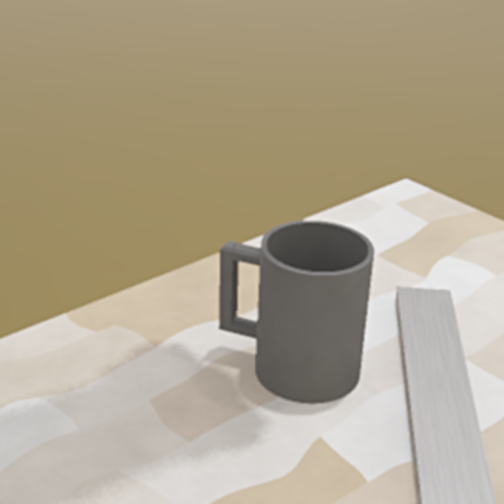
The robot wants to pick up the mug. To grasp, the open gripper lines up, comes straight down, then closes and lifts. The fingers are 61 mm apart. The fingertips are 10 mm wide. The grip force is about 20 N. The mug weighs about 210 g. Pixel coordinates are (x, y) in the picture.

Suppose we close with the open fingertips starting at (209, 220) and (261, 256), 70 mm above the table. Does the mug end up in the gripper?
No.
